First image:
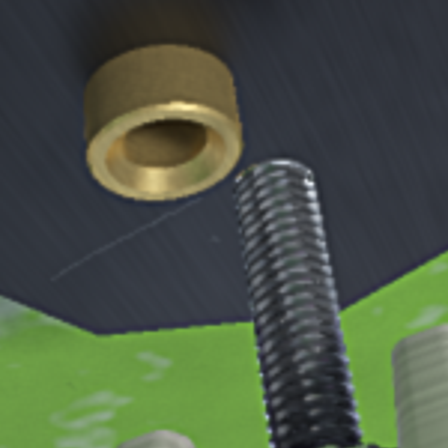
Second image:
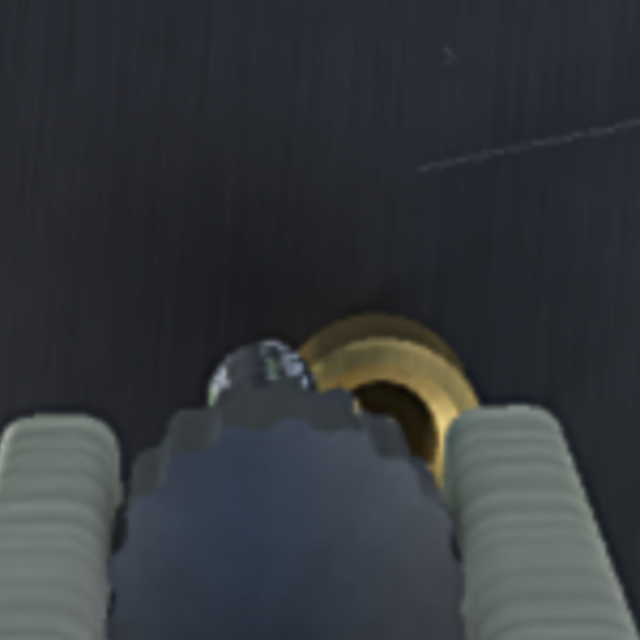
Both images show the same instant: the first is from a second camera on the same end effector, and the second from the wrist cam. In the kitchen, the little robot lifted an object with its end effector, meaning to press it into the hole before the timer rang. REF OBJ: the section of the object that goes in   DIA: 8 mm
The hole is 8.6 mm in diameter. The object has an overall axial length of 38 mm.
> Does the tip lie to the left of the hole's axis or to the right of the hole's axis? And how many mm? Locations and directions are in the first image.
Right, 10 mm
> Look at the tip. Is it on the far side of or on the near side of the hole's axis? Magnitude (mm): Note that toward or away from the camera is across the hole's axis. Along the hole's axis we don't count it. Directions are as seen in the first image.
Far side, 2 mm
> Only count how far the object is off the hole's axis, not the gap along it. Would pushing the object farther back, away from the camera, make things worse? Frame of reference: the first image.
Yes
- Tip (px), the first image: (272, 181)
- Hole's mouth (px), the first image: (166, 156)
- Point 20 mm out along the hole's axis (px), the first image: (187, 344)
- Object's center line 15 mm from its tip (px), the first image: (296, 322)
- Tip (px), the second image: (264, 394)
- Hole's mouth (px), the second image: (383, 445)
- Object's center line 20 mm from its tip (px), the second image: (274, 487)
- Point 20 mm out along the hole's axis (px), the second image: (408, 546)
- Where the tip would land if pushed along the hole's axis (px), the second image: (263, 380)
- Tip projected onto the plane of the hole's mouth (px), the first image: (267, 150)
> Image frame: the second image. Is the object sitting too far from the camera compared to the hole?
No
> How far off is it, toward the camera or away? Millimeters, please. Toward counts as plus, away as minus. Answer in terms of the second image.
+6 mm
